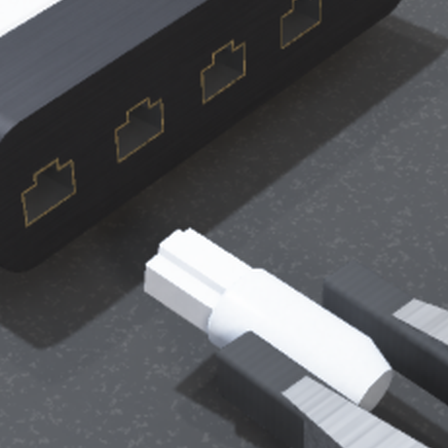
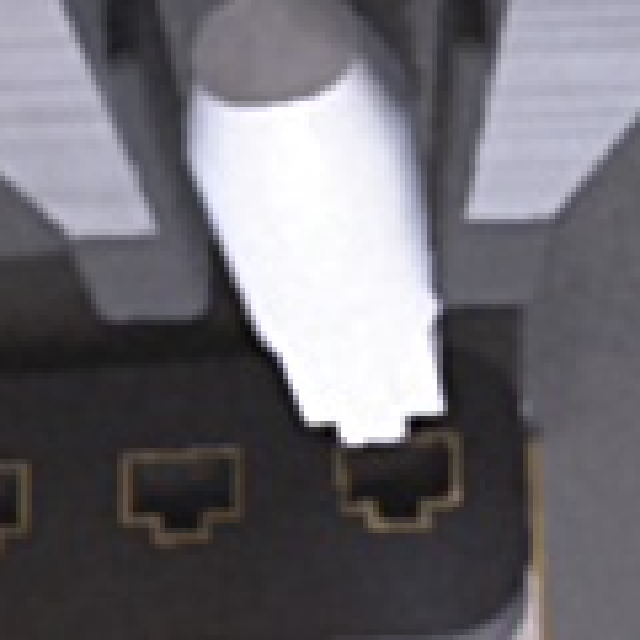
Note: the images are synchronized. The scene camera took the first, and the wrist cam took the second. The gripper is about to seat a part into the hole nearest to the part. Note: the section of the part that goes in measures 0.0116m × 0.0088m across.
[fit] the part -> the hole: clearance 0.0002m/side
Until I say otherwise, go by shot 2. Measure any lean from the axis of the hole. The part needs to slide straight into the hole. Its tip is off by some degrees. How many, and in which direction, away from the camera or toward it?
9 degrees, toward the camera.
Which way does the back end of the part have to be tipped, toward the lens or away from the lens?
Toward the lens
